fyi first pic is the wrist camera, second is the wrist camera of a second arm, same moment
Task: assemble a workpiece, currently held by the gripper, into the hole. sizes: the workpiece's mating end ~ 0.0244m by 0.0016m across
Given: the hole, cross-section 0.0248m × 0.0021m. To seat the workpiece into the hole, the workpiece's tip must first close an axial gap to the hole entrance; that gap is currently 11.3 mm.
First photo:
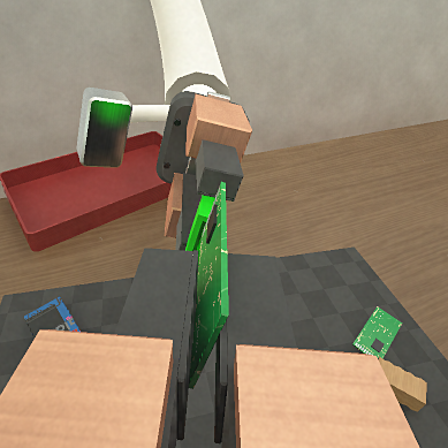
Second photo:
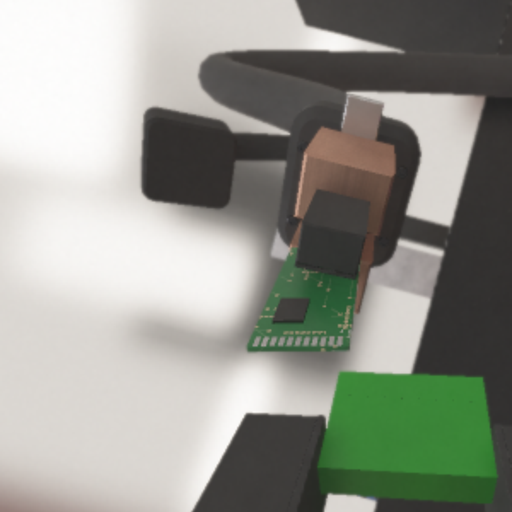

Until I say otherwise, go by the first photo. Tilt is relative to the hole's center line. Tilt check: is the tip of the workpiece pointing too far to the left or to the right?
left

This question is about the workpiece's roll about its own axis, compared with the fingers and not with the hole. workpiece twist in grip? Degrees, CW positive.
+15°

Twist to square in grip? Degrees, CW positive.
-15°
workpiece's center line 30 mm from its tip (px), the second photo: x=315, y=288
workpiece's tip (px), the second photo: x=297, y=349
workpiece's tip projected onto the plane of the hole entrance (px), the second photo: x=286, y=382
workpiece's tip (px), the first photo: x=213, y=209

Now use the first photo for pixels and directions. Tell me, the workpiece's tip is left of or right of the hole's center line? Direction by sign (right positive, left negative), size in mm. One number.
3.6

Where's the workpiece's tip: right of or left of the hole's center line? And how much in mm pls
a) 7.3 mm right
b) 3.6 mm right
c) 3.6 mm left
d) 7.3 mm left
b
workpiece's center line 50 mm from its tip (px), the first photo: x=207, y=322

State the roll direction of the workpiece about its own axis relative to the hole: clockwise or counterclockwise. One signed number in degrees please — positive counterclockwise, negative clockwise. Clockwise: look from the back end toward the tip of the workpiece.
-1

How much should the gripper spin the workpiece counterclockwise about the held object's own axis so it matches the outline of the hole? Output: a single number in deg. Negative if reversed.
1
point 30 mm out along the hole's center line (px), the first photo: x=185, y=297

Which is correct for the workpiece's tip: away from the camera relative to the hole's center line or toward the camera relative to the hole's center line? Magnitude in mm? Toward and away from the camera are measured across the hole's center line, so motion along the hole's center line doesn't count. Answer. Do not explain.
toward, 26.7 mm
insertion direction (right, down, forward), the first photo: [0.13, -0.46, 0.88]
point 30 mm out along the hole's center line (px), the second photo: x=413, y=307
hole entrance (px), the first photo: x=197, y=243

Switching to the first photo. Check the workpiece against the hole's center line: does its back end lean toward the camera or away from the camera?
toward

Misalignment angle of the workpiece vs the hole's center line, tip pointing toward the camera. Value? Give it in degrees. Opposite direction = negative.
-3
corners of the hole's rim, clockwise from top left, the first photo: x=202, y=221, x=207, y=222, x=192, y=263, x=188, y=262
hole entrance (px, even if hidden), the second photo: x=410, y=386
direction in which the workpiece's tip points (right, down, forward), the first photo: [0.06, -0.42, 0.91]
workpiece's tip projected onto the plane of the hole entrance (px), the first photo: x=215, y=194

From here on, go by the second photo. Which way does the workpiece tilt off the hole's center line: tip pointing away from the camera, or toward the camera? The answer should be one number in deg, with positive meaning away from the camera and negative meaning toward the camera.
-4

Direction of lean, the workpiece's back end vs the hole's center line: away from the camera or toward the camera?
away
